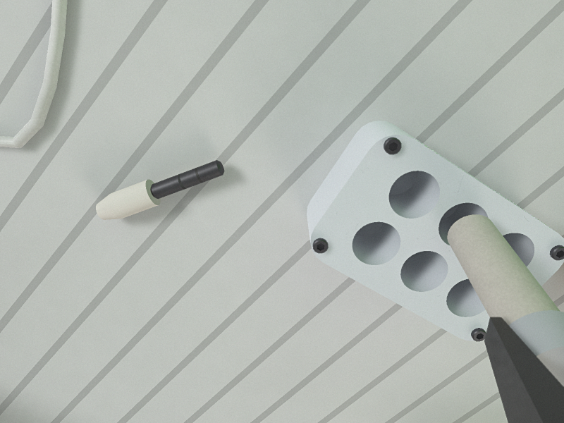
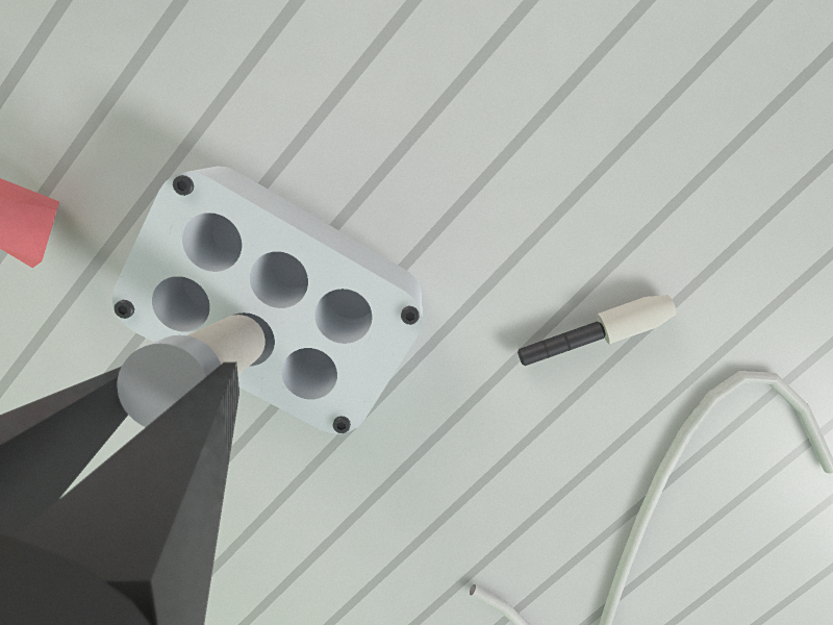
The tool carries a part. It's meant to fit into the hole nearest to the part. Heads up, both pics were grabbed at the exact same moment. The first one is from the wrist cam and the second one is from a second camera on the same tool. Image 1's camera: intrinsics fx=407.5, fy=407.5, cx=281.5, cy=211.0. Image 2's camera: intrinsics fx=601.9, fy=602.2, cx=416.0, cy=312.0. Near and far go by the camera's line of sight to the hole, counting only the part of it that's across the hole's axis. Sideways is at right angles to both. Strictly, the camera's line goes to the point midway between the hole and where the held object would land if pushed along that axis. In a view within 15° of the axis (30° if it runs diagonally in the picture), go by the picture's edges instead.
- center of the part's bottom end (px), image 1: (469, 232)
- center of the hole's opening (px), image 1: (463, 225)
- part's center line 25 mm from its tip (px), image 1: (500, 280)
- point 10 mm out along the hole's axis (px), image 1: (475, 238)
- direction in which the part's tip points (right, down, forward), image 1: [0.02, -0.52, 0.85]
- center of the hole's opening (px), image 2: (246, 339)
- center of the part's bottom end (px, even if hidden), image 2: (239, 340)
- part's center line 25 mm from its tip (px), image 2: (212, 356)
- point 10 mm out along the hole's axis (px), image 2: (236, 351)
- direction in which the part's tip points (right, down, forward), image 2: [-0.01, -0.13, 0.99]
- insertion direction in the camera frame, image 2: [0.00, -0.29, 0.96]
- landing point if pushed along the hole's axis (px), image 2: (242, 336)
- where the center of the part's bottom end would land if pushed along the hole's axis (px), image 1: (465, 228)
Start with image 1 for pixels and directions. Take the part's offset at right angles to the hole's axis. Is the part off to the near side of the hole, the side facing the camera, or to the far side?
far
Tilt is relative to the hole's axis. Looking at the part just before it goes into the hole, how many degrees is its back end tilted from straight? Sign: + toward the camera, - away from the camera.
-5.9°
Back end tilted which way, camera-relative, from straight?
Away from the camera.
